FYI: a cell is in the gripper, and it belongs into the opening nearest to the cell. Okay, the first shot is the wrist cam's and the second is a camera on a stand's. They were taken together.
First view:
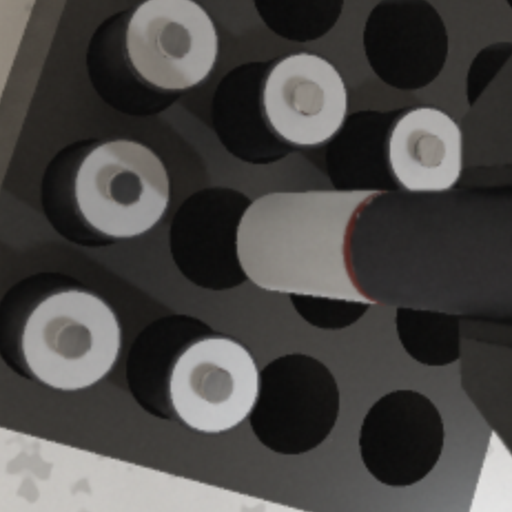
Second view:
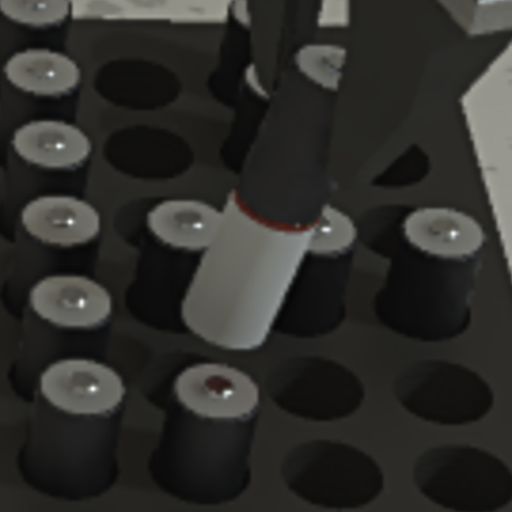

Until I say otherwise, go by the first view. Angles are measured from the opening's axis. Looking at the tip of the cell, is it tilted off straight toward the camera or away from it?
Toward
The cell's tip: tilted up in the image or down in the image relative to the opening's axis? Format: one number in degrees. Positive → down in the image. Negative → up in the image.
-1
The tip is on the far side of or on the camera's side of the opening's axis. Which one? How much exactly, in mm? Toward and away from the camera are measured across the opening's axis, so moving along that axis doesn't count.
Far side, 4.3 mm
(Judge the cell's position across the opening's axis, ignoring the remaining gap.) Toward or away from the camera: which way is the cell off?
Away from the camera
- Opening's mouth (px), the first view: (218, 238)
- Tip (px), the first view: (275, 241)
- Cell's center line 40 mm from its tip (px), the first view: (487, 252)
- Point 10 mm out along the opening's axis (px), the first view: (242, 239)
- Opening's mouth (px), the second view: (185, 383)
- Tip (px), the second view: (222, 323)
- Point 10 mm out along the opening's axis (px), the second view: (195, 337)
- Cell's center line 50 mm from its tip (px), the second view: (337, 68)
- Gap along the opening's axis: 12.4 mm
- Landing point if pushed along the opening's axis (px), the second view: (209, 380)
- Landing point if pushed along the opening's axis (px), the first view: (244, 240)
